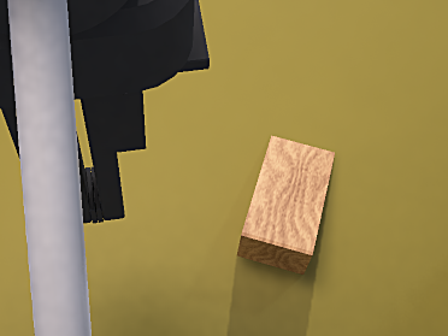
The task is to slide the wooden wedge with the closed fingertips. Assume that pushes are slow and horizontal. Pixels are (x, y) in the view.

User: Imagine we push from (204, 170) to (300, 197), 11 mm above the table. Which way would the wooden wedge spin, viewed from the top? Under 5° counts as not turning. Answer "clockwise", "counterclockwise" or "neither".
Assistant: clockwise
